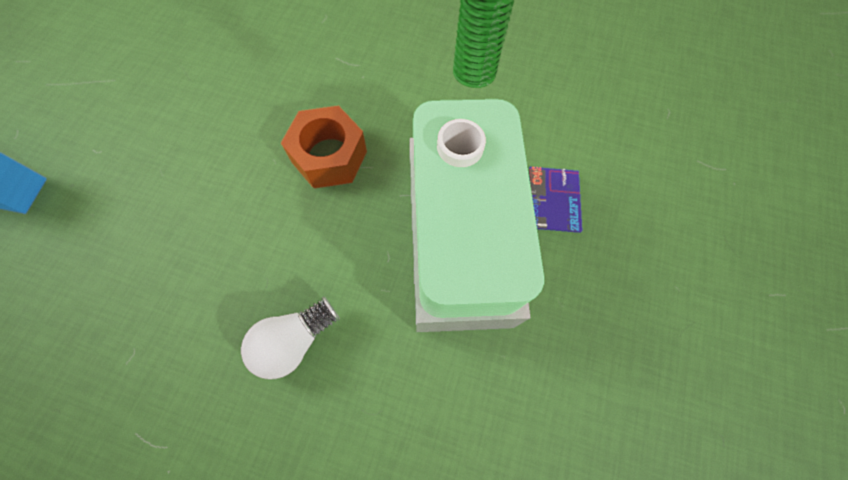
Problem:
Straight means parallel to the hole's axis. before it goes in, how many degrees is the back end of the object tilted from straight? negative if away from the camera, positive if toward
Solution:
-6°
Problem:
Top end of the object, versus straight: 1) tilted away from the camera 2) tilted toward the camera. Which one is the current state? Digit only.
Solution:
1
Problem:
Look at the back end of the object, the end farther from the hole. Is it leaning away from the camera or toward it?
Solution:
Away
